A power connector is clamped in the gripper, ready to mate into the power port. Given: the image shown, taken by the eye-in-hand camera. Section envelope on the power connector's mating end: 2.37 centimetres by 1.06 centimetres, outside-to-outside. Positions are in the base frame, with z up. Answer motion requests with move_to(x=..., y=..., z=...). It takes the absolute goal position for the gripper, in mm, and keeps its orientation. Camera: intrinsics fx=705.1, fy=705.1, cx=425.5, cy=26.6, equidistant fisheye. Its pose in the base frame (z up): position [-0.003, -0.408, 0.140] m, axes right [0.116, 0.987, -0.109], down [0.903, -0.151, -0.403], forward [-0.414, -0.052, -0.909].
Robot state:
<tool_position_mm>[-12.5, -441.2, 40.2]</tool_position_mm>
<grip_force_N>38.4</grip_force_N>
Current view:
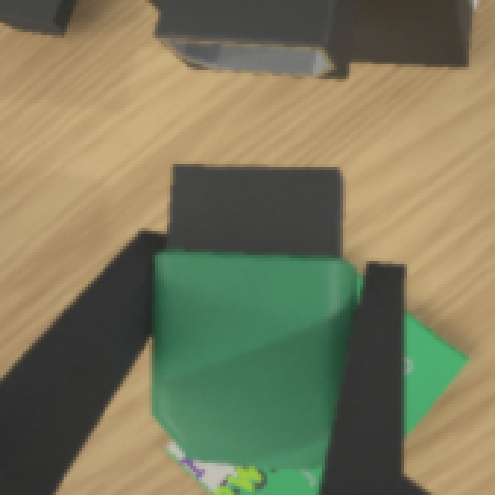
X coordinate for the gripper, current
-12.5
